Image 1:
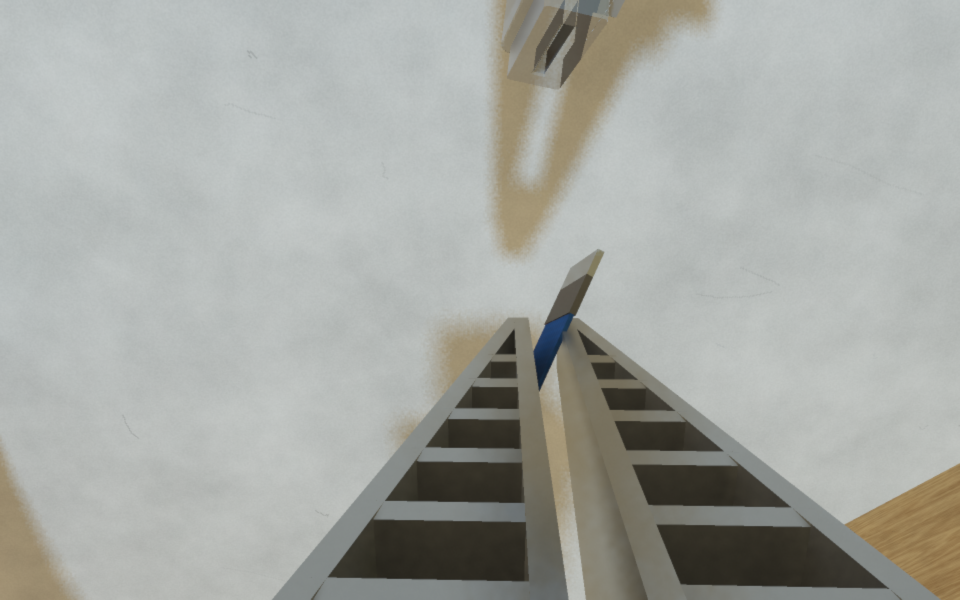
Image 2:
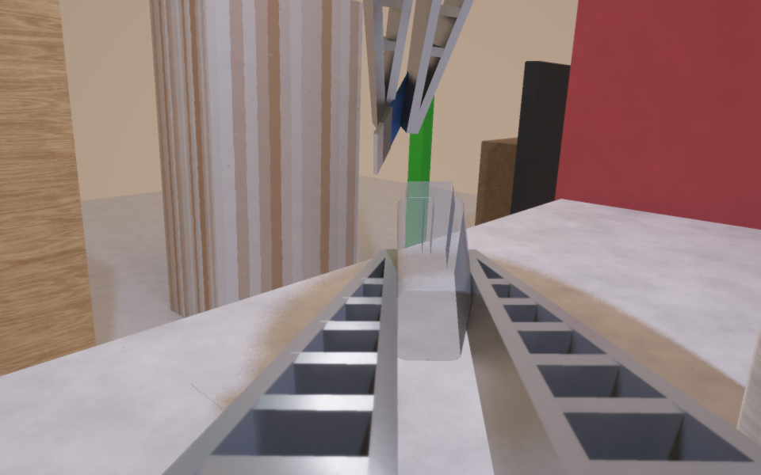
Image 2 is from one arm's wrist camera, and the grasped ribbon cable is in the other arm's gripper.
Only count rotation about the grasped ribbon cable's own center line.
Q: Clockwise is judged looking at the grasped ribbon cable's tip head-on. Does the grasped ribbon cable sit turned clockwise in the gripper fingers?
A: no
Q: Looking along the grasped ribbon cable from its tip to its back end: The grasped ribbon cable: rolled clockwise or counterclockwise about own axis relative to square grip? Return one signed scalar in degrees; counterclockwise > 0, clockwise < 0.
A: +13
